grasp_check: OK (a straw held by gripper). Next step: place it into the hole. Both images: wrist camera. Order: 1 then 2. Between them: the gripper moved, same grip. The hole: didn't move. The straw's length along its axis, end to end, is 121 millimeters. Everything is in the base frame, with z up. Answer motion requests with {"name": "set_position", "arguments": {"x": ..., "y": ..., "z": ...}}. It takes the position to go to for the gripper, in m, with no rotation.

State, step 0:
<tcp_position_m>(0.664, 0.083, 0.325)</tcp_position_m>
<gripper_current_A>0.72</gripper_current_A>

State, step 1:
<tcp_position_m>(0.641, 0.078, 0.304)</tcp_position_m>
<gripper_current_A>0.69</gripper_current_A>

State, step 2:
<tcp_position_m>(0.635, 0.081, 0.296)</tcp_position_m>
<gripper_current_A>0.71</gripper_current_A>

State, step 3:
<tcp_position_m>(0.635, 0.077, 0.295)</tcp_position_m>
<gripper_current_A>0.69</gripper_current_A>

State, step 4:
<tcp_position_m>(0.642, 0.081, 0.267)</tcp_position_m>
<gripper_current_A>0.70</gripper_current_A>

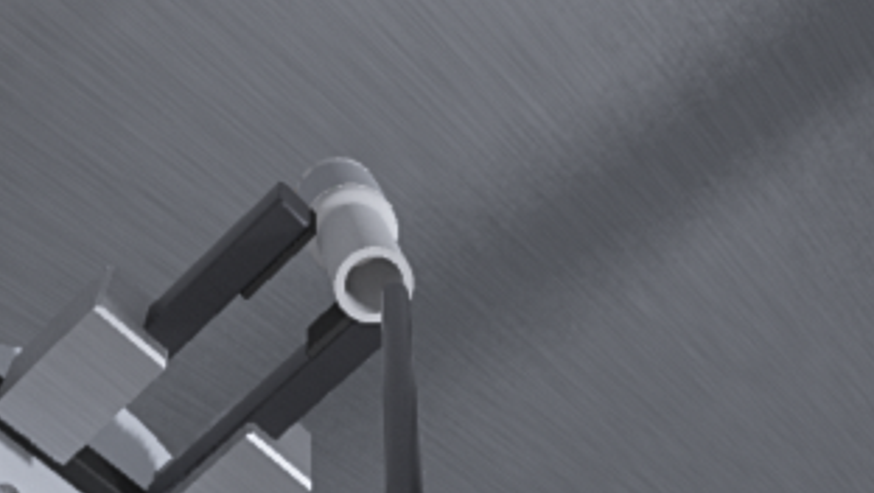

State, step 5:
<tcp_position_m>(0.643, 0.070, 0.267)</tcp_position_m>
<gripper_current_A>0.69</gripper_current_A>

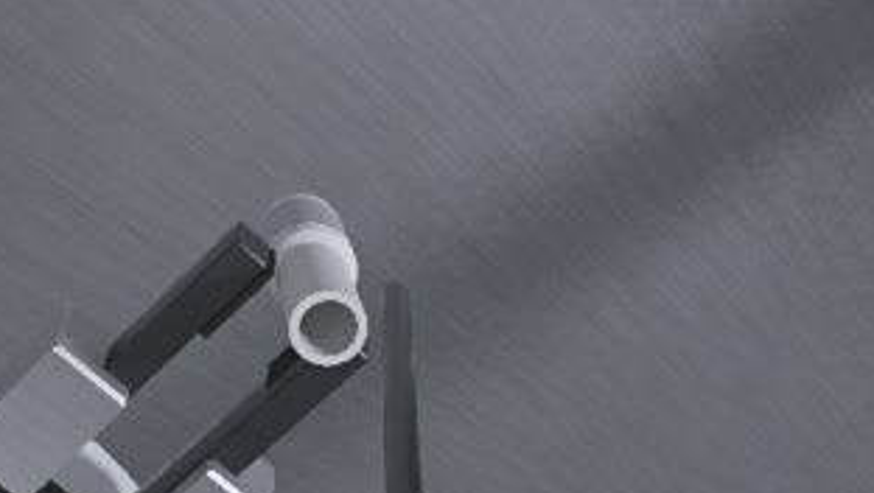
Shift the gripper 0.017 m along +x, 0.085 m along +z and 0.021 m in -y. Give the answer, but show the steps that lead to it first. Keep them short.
Now at (0.643, 0.070, 0.267)
Move by (0.017, -0.021, 0.085)
x: 0.643 + 0.017 = 0.660
y: 0.070 - 0.021 = 0.049
z: 0.267 + 0.085 = 0.352
Answer: {"name": "set_position", "arguments": {"x": 0.660, "y": 0.049, "z": 0.352}}

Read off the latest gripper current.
0.69 A

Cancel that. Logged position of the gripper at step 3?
(0.635, 0.077, 0.295)

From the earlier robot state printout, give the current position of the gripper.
(0.643, 0.070, 0.267)
